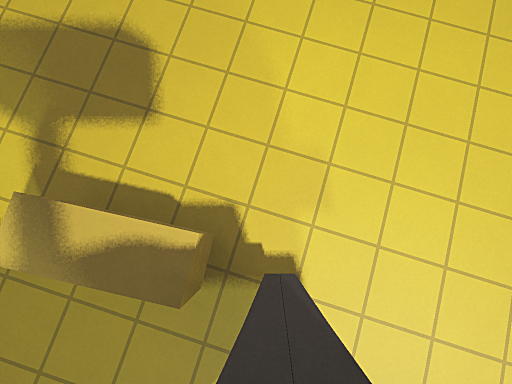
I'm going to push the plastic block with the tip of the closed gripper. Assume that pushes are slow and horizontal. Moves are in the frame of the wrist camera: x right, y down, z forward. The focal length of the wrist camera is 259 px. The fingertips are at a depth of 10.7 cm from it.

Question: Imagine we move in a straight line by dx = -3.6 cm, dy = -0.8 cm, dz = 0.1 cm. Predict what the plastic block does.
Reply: It slides along with almost no turn.
